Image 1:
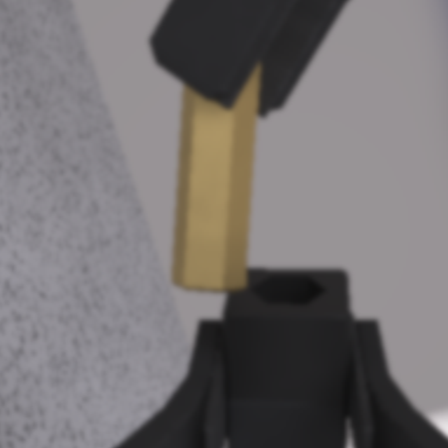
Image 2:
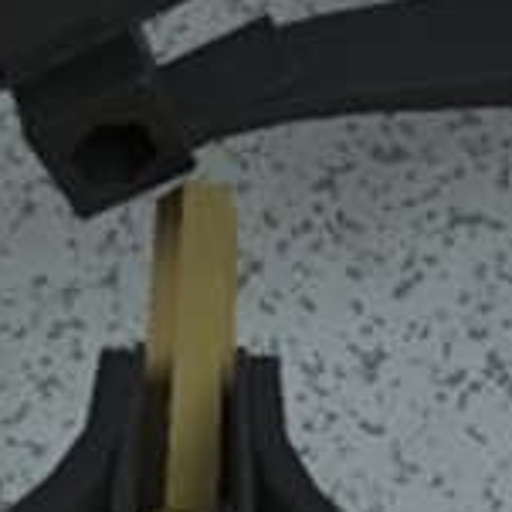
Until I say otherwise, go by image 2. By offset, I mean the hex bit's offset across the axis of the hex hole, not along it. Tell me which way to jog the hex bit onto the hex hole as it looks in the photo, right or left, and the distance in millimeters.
Left, 7.0 millimeters

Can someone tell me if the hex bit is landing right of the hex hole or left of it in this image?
It's landing right of it.

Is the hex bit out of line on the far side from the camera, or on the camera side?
On the far side from the camera, 9.5 mm.

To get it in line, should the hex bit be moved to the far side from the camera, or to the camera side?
To the camera side, 9.5 mm.

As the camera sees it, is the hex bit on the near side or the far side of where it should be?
the far side

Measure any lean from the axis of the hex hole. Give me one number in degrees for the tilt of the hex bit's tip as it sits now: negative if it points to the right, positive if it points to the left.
-18°

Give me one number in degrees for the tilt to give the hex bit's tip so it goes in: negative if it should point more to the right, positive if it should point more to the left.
+18°

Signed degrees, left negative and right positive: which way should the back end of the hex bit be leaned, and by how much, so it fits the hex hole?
+18°
